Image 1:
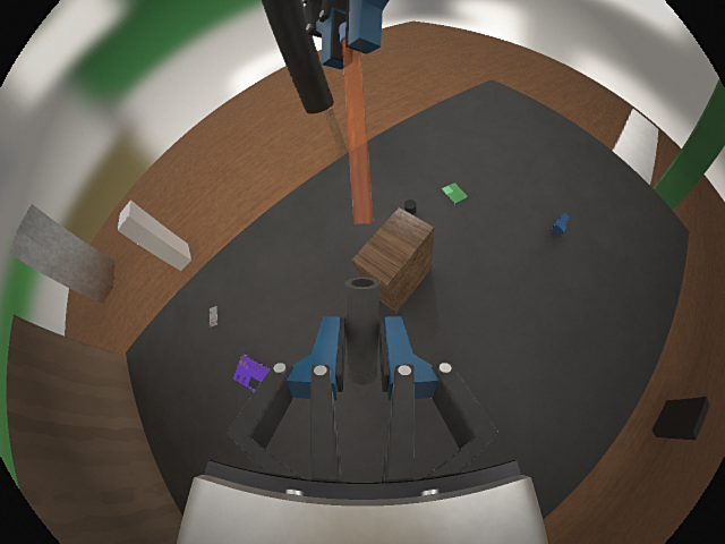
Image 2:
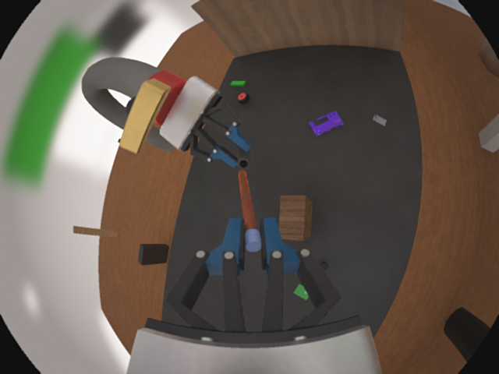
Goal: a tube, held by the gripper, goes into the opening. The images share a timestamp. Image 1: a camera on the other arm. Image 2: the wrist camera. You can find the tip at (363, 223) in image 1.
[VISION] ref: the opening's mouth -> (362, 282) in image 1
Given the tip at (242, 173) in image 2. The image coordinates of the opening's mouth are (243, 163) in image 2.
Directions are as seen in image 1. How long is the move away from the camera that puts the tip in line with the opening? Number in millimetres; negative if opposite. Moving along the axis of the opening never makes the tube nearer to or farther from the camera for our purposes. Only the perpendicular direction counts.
0.5

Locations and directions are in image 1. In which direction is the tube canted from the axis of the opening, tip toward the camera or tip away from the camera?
toward

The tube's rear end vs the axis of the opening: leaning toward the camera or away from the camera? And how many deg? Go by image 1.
away, 5.0 degrees

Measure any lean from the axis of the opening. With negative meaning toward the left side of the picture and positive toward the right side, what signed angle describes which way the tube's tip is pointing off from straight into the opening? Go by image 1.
+3.8°

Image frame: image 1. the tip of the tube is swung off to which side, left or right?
right
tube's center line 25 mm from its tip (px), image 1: (359, 164)
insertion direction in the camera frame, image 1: [0.00, 0.95, 0.30]
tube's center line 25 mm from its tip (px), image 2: (243, 184)
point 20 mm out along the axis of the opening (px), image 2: (242, 170)
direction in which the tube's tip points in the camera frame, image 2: [-0.11, -0.50, 0.86]
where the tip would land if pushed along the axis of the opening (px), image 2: (243, 164)
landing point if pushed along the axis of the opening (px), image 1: (363, 283)

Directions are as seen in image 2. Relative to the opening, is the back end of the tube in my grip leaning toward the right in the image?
Yes
